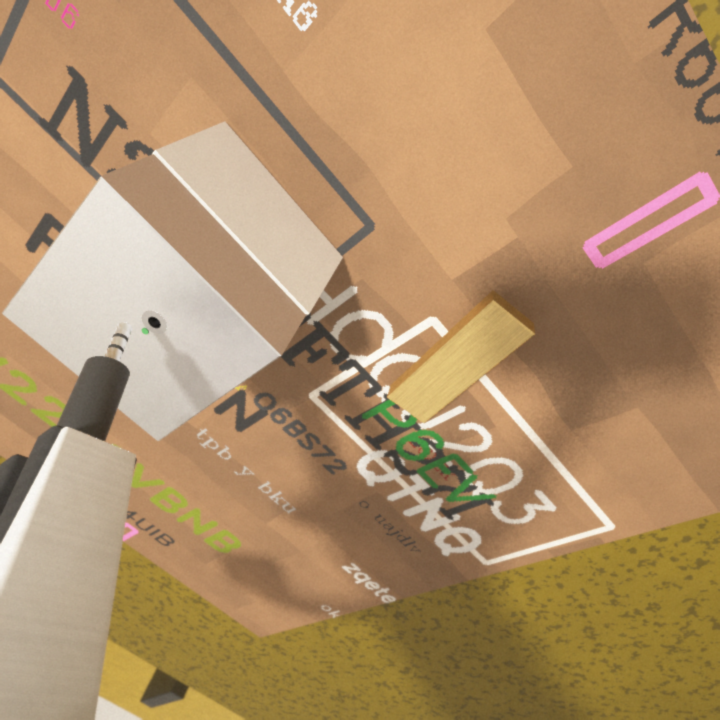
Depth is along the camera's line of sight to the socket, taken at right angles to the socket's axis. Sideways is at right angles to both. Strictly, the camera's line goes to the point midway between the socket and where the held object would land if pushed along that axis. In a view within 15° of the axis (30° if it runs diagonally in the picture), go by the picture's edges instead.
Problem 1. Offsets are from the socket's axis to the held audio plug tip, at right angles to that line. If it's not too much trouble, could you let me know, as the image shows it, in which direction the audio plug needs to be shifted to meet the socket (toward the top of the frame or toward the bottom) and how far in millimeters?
Toward the bottom of the frame, 4.1 mm
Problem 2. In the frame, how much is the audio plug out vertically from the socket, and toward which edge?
4.1 mm, toward the top edge
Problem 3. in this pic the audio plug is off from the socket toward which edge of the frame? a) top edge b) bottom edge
a
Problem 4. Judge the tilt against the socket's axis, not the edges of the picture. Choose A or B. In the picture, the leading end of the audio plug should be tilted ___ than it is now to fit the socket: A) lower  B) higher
A
